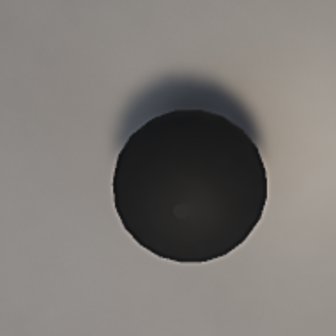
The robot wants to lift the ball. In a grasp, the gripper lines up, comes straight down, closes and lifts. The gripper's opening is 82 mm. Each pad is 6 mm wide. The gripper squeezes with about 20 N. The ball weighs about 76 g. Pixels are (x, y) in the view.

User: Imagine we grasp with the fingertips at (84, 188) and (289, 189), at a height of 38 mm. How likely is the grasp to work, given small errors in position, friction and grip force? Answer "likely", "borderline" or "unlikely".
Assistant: likely
